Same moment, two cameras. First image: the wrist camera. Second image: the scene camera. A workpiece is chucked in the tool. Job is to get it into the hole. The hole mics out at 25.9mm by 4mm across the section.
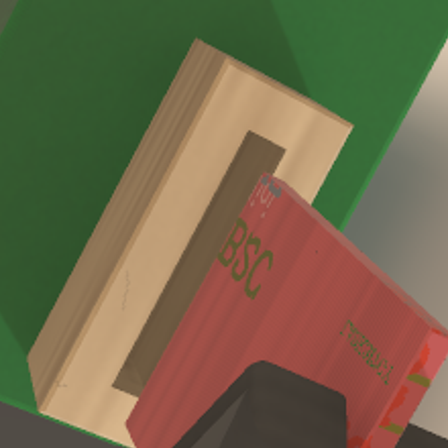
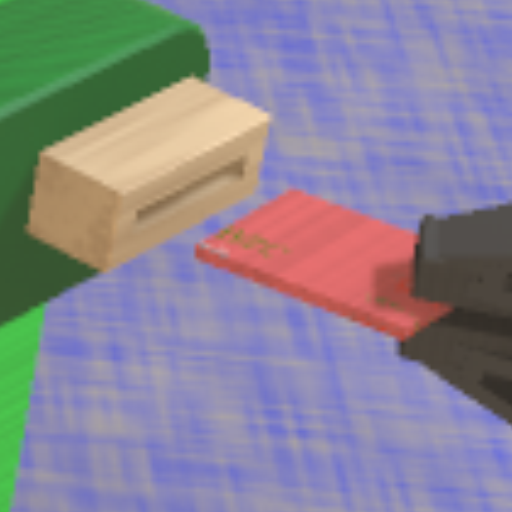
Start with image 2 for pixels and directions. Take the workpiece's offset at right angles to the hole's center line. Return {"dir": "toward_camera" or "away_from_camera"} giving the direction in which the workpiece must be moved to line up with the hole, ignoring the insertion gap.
{"dir": "toward_camera"}
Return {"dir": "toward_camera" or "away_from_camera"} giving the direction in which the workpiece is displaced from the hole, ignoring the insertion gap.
{"dir": "away_from_camera"}
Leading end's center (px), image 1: (203, 302)
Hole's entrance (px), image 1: (198, 268)
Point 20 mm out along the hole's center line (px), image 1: (253, 347)
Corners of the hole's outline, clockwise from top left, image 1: (248, 129), (286, 149), (150, 402), (111, 386)
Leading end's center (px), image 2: (242, 222)
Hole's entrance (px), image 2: (190, 193)
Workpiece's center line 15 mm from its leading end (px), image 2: (339, 259)
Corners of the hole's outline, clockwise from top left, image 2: (136, 211), (247, 153), (242, 177), (132, 235)
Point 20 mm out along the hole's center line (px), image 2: (313, 255)
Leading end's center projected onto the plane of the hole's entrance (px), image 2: (193, 197)
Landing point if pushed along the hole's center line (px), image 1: (184, 273)
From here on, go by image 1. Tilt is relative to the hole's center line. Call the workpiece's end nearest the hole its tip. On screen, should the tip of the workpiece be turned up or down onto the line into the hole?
down
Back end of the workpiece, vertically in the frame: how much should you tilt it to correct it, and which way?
4.3°, up
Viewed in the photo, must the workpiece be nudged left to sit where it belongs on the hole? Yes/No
No
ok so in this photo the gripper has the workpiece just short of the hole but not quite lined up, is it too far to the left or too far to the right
too far to the left
